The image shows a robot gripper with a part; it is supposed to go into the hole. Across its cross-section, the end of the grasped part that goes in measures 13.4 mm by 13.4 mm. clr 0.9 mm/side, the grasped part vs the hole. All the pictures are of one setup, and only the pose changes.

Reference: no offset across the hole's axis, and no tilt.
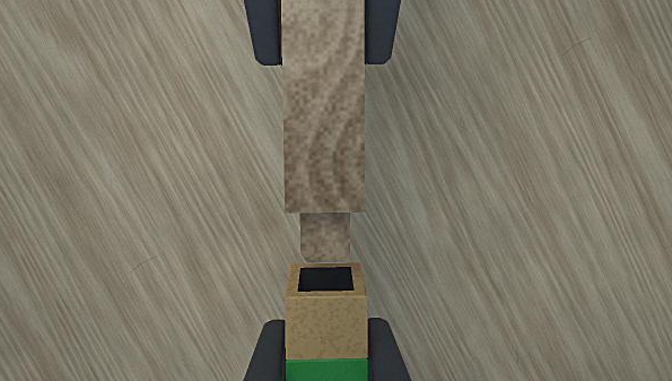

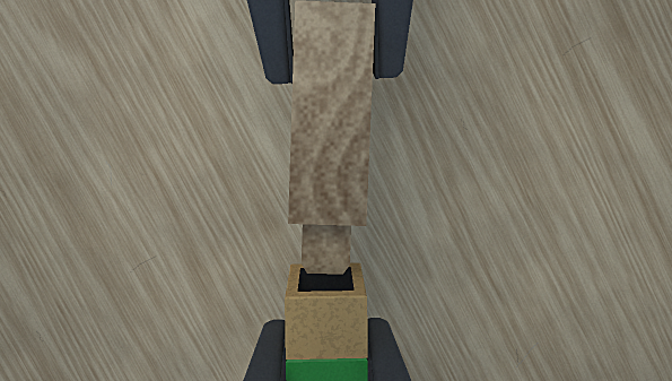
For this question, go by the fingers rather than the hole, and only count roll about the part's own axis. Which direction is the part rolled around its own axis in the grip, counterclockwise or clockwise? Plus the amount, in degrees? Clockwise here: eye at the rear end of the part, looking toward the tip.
0°

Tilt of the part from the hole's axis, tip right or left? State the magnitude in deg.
left, 3°

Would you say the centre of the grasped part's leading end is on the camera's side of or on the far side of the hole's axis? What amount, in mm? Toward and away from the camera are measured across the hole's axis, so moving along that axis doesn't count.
far side, 2.6 mm

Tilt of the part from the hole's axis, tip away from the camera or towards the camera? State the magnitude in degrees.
towards, 1°

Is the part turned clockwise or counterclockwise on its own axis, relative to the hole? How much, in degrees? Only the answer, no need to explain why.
0°
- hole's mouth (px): (325,278)

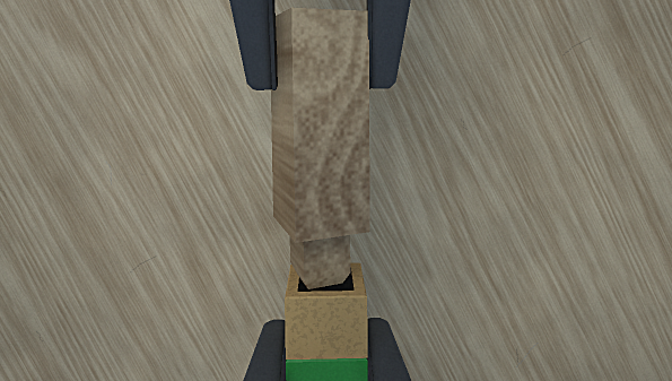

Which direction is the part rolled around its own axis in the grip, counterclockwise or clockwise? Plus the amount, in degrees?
counterclockwise, 20°

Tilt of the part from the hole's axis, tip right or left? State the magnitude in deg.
0°

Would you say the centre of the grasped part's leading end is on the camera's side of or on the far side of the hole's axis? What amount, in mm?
camera's side, 0.4 mm

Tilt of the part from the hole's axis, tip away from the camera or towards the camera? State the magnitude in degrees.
0°

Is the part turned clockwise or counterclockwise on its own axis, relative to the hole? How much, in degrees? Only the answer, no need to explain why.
counterclockwise, 20°
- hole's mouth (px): (325,278)
